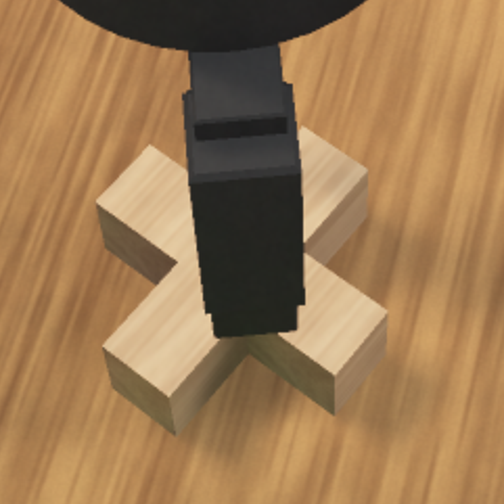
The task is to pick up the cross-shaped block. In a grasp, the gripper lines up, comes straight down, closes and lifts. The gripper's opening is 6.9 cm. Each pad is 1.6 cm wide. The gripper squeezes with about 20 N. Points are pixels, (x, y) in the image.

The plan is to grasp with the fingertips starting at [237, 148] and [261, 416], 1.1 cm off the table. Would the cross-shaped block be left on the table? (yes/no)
no
